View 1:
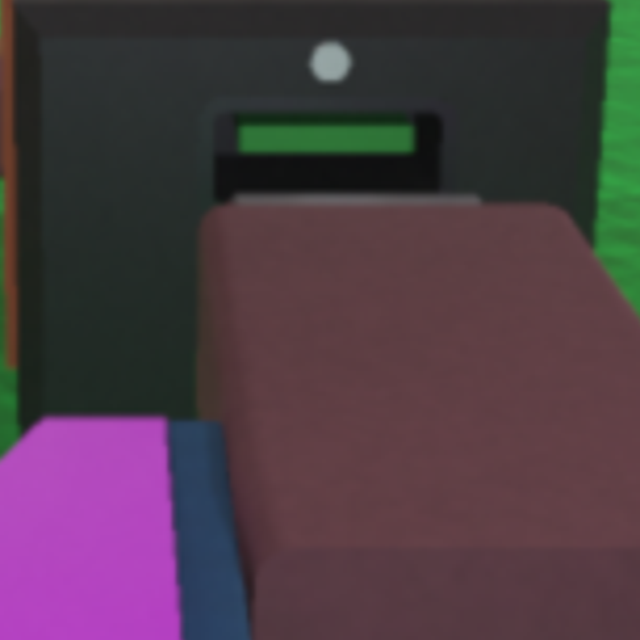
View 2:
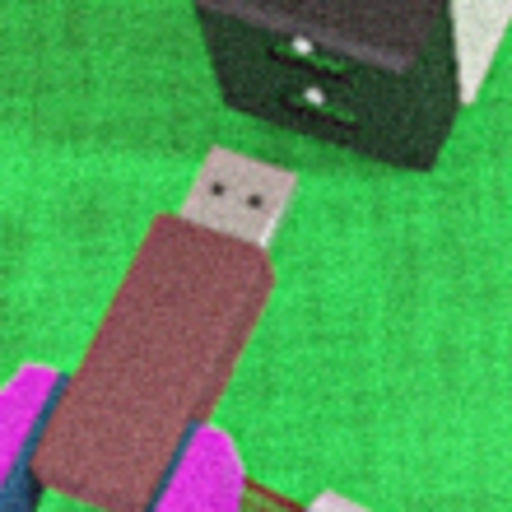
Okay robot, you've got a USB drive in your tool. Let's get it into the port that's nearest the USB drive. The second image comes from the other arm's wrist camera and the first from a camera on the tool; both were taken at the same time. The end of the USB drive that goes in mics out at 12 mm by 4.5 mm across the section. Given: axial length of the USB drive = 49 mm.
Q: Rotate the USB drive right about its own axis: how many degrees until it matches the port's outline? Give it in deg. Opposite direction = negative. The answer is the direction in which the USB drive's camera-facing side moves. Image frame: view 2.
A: 0
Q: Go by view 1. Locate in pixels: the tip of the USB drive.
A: (354, 239)
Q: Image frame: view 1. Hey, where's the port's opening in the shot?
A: (327, 158)
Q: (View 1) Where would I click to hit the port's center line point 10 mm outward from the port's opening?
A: (343, 204)
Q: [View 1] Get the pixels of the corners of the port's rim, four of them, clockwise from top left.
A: (213, 112), (443, 112), (439, 204), (212, 204)
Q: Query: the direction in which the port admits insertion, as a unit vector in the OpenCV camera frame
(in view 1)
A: [0.00, -0.33, 0.95]
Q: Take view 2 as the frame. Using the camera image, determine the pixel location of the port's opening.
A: (308, 65)
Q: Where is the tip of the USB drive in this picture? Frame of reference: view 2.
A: (257, 167)
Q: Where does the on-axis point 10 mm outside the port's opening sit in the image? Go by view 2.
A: (278, 126)
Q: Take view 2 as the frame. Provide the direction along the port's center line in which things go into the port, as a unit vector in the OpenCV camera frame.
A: [0.36, -0.85, 0.37]
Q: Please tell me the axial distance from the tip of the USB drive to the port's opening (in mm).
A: 17
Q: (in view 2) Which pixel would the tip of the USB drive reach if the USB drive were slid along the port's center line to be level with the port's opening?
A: (307, 65)
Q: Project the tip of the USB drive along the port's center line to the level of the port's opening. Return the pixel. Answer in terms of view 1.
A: (325, 158)
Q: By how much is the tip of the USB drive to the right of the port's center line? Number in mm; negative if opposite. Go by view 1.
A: 0
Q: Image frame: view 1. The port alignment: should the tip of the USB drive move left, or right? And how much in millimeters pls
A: 0 mm
